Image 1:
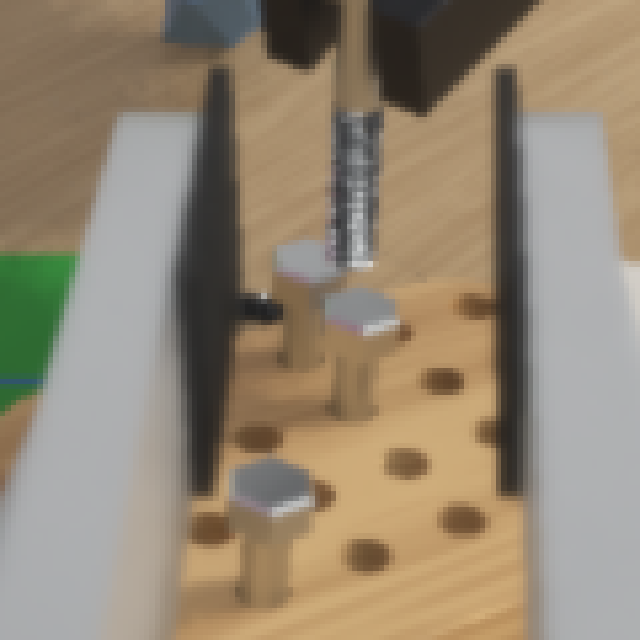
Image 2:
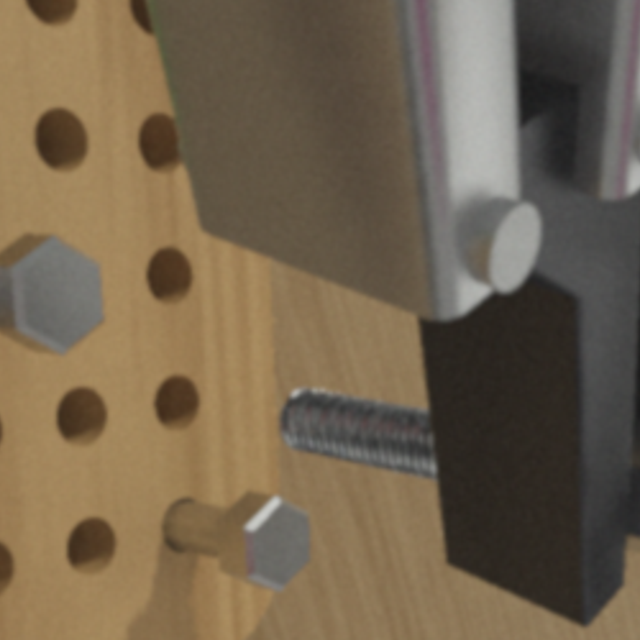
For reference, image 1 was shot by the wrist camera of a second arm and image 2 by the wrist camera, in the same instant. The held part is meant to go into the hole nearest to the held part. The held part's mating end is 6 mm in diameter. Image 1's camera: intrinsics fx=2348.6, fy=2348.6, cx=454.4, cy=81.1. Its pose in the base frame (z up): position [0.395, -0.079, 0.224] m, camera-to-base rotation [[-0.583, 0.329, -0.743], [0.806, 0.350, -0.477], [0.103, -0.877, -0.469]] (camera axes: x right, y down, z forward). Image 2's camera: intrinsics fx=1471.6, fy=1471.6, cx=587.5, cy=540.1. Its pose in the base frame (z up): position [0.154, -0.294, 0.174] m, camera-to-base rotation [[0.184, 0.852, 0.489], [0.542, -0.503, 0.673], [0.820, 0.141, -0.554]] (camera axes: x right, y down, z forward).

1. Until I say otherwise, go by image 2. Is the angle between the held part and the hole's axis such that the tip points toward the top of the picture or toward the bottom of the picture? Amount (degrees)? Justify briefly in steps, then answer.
Tip at [300, 418]
30 mm back along its center line: [568, 471]
If it were straight, that would be at [566, 454]
The difference has a component of 16.9 px toward the bottom of the picture
At about 12.43 px/mm, that's 16.9 / 12.43 = 1.4 mm
Its tail end leans asin(1.4 / 30) = 3° that way, so its tip points toward the top of the picture
Answer: 3 deg up

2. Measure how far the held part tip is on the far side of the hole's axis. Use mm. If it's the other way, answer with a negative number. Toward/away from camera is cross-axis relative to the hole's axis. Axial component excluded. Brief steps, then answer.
Image 2: tip at [300, 418], hole at [82, 416]
Image 1: tip at [350, 258], hole at [309, 495]
Let g be the gap along the axis, d the offset away from image 2's camera, and s the offset downward in image 2
s ≈ -2.8 mm
In image 2 it looks 18.8 mm out along the axis: 0.6 g + 0.8 d + 0.01 s = 18.8
In image 1 it looks 27.5 mm out along the axis: 0.78 g - 0.58 d - 0.23 s = 27.5
Solving: g = 33.3 mm, d = -1.5 mm
Answer: -1.5

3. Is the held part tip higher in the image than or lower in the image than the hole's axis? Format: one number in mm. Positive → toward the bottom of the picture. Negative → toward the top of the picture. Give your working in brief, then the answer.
Tip at [300, 418], hole at [82, 416]
Gap along the axis ≈ 33.1 mm
Pushed straight in, it lands at [74, 388]
Its miss has a component of 26.8 px toward the top of the picture
Scale that way ≈ 9.57 px/mm
Offset = 26.8 / 9.57 = 2.8 mm
Answer: -2.8
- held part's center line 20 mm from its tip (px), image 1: [358, 110]
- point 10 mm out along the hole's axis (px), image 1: [315, 429]
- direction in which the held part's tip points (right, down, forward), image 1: [-0.07, 0.86, 0.50]
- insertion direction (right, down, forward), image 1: [-0.10, 0.88, 0.47]
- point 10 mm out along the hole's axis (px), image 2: [144, 426]
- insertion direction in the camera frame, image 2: [-0.82, -0.14, 0.55]
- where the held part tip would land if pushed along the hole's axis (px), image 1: [327, 484]

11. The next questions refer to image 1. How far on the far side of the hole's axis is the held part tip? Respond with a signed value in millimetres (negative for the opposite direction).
2.3

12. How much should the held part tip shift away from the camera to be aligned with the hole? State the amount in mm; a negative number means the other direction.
-2.3
